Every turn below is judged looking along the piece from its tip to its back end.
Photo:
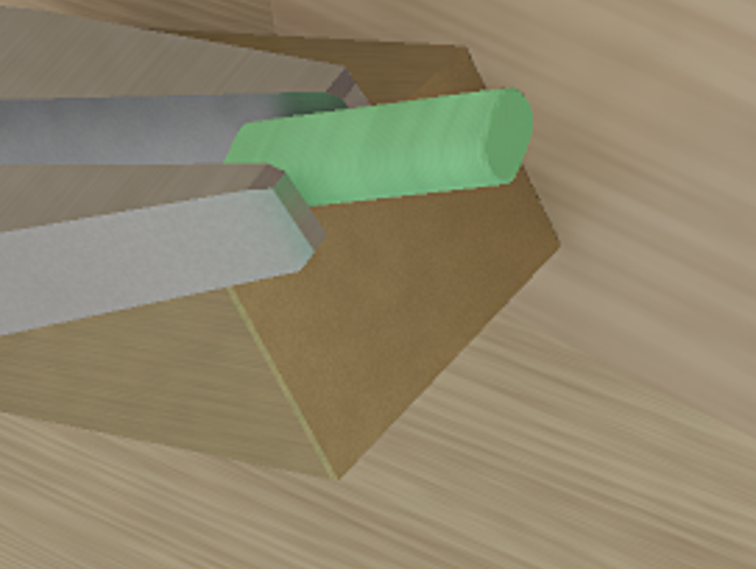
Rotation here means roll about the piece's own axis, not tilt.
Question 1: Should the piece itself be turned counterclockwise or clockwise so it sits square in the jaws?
Clockwise
